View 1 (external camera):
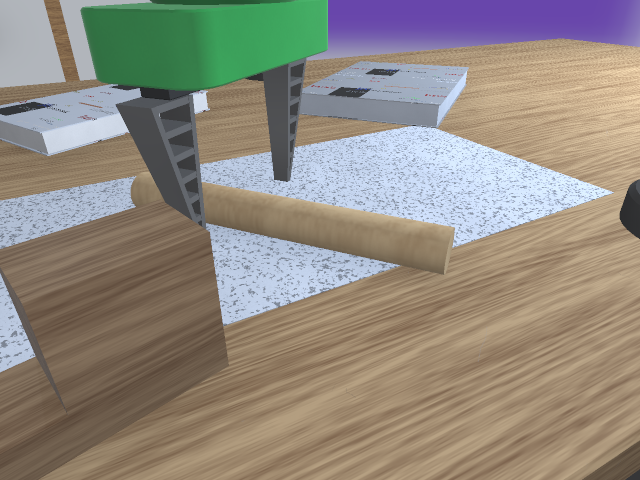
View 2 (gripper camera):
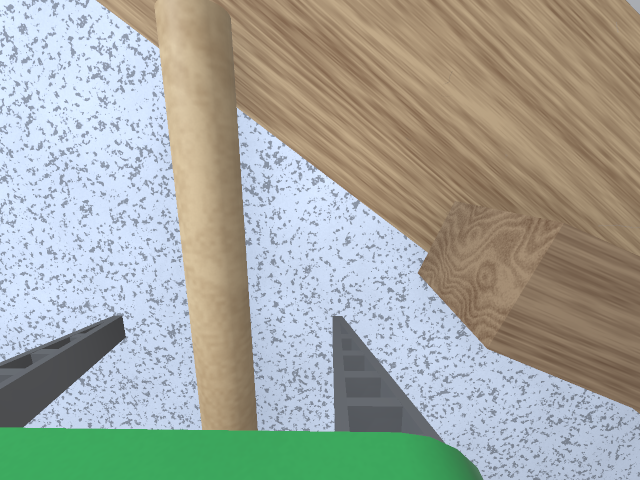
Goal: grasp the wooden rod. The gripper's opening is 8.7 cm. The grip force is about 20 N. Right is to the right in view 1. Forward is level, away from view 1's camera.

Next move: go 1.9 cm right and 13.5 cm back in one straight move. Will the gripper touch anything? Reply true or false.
true
